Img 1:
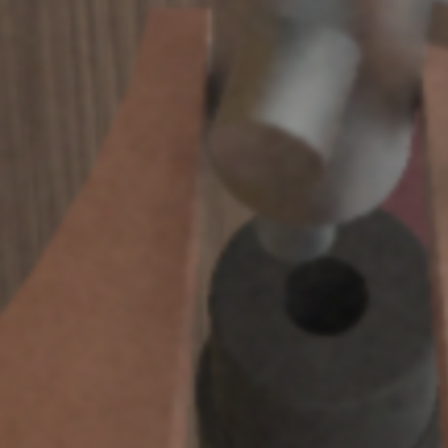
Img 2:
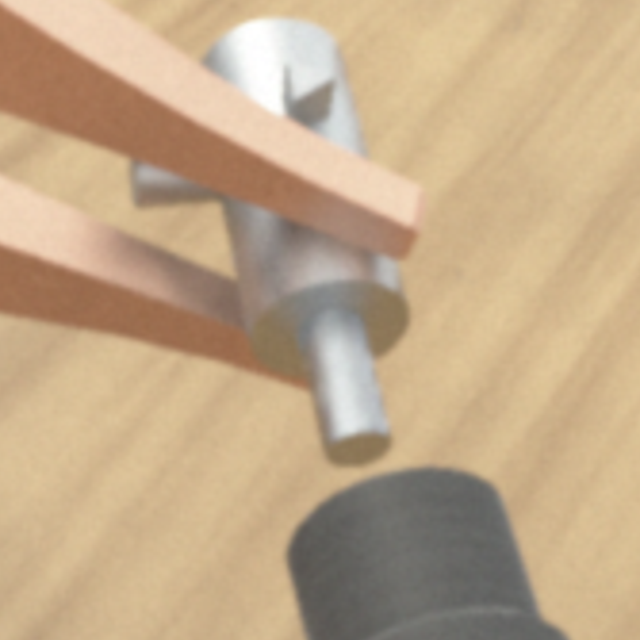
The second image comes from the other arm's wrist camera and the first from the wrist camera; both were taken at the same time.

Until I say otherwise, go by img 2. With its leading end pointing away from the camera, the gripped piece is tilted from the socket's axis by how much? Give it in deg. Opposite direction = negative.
3
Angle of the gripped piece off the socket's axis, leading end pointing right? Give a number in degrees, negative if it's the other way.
-2
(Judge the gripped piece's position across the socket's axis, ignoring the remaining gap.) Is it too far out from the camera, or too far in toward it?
Too far out from the camera, 2 mm.
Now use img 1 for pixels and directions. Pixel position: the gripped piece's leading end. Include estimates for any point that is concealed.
[295, 227]
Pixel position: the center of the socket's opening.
[325, 296]
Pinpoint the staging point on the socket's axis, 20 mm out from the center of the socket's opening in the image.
[326, 153]
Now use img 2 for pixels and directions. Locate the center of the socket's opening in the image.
[395, 531]
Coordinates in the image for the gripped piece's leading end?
[358, 449]
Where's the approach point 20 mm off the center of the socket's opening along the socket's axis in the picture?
[340, 339]
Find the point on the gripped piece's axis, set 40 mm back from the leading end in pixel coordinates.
[274, 93]
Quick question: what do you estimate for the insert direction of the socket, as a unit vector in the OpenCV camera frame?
[0.25, 0.75, -0.61]
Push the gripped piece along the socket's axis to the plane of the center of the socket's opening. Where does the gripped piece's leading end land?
[386, 548]
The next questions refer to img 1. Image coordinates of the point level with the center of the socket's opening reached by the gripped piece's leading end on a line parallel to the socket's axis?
[296, 294]
